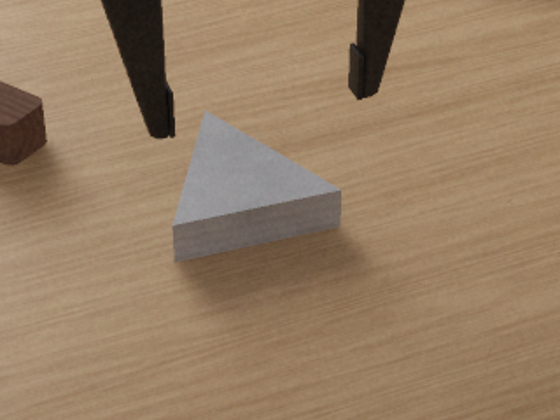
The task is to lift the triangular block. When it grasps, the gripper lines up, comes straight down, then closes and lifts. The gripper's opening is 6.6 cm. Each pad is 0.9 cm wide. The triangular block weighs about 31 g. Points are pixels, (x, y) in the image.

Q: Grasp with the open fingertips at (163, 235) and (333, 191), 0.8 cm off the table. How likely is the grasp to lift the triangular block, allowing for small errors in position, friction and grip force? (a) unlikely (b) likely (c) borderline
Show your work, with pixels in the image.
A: Way in: clear.
The fingers overlap it by 0.9 cm from their tips.
Width at the pads: 5.8 cm
Once gripped, the pads press on it about 25° from head-on.
Weight: about 31 g
Center of mass: (239, 191), 1.3 cm horizontally from the middle of where it's gripped
The pads can hold that.
Answer: b
